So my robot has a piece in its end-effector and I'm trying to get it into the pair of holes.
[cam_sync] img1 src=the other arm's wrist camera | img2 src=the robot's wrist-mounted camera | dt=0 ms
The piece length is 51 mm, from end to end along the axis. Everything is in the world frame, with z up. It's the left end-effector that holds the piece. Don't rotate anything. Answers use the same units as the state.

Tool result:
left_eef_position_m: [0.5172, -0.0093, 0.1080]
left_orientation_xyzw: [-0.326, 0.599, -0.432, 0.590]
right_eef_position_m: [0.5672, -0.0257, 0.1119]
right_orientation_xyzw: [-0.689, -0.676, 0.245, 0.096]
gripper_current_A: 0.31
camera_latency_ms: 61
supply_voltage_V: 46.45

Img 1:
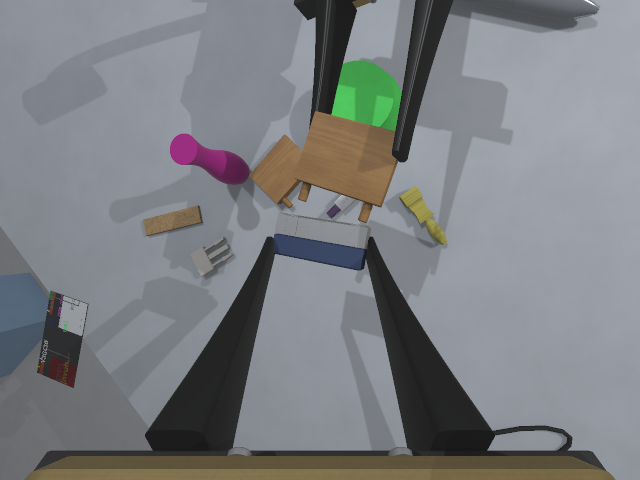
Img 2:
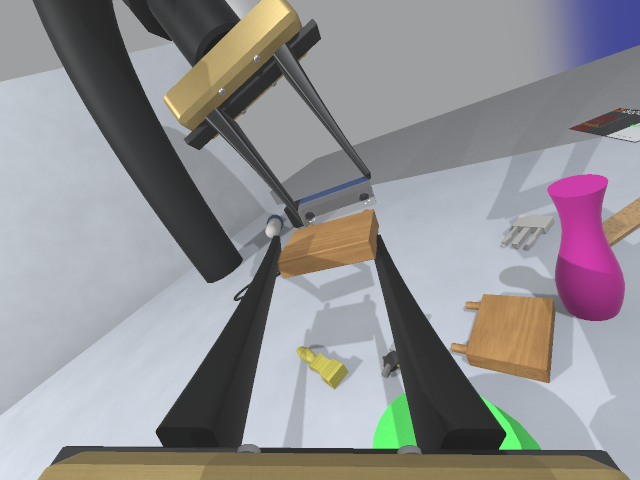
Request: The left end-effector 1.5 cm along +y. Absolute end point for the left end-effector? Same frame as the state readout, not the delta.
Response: [0.5172, 0.0057, 0.1080]
